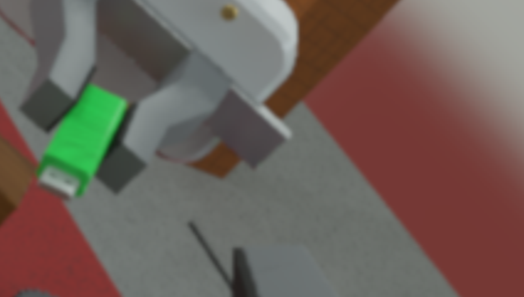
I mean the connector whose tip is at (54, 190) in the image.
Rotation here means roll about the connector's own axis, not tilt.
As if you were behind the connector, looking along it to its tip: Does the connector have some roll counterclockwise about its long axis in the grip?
No

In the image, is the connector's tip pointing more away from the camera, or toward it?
Toward

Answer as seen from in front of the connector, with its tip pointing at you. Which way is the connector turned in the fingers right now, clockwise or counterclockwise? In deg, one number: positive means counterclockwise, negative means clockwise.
18

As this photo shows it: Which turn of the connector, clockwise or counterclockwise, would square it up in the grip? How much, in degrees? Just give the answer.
Clockwise, 18°

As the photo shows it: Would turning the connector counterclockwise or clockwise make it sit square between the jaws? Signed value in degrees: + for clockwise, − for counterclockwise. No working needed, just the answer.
18
